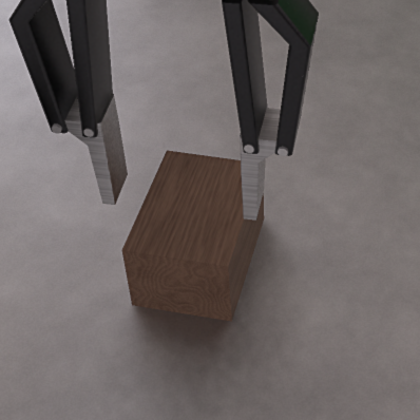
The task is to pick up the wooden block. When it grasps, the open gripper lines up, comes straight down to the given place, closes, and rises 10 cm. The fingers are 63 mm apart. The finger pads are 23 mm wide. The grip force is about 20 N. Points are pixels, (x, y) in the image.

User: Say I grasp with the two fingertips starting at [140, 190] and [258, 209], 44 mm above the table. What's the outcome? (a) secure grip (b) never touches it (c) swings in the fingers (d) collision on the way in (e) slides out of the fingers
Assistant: b
